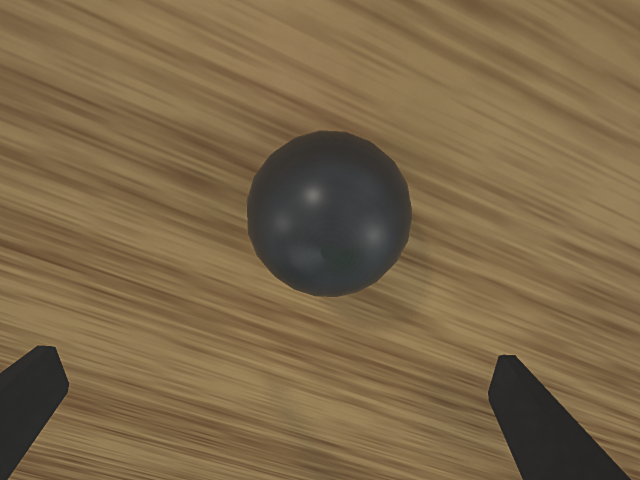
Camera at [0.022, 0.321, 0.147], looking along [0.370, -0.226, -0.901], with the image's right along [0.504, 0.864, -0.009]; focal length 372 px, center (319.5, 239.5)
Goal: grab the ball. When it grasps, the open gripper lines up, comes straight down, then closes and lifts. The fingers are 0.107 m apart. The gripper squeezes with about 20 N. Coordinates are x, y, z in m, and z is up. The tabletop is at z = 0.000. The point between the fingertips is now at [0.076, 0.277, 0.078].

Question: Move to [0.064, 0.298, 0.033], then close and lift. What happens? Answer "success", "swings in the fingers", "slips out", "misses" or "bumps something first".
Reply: success
